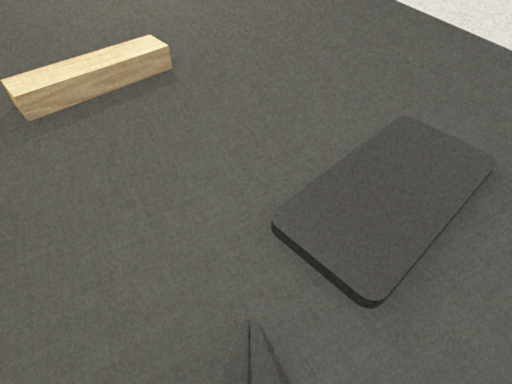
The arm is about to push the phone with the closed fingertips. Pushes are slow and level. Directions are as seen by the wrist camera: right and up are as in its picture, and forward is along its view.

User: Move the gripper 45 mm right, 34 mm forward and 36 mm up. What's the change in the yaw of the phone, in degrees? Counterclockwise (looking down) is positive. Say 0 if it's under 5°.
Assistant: 0
